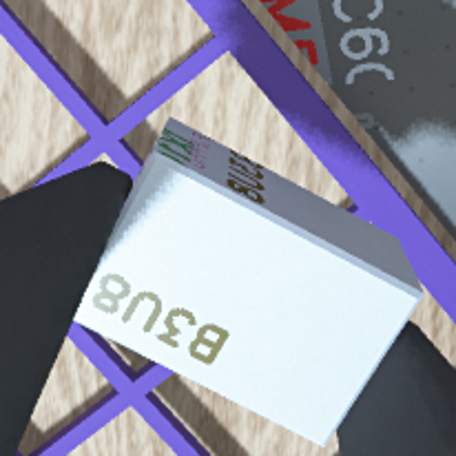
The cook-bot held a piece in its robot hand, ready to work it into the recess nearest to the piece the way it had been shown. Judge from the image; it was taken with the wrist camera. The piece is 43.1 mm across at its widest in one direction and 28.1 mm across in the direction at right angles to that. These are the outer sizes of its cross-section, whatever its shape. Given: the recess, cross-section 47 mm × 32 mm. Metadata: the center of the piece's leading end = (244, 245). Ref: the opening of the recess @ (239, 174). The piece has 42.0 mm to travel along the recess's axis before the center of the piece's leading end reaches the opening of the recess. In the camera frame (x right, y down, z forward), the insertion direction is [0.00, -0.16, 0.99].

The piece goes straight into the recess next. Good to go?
No. Twist the piece 22 degrees clockwise, as seen from its back end. Then guide it straight in.
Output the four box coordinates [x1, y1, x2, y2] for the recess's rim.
[118, 50, 359, 292]
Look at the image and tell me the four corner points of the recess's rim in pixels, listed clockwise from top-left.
(118, 140), (228, 50), (359, 208), (250, 292)
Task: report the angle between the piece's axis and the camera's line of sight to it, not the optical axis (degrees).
24 degrees
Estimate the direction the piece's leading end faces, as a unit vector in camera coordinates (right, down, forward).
[0.02, -0.19, 0.98]
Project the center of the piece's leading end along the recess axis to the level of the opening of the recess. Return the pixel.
(241, 173)
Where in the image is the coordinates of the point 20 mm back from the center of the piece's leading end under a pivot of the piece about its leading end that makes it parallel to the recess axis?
(245, 300)
